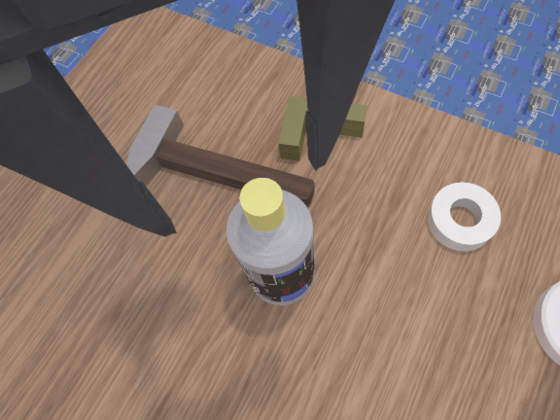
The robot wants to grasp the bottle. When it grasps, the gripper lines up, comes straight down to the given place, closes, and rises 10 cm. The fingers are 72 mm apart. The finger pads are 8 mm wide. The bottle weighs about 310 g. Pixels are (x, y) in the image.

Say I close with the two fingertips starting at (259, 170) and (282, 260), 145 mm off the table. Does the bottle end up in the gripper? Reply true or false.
true
